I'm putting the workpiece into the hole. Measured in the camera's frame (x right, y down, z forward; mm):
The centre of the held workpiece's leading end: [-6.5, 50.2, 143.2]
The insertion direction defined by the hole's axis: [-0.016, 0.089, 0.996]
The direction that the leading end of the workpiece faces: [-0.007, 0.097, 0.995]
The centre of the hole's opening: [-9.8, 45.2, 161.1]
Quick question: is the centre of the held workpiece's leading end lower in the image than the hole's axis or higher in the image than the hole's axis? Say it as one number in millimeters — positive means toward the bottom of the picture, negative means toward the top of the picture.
6.6

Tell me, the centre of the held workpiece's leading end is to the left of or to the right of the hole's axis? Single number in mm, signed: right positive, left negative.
3.0

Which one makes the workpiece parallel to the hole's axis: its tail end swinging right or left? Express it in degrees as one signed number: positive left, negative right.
-1

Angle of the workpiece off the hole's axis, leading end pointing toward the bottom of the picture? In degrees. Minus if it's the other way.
0
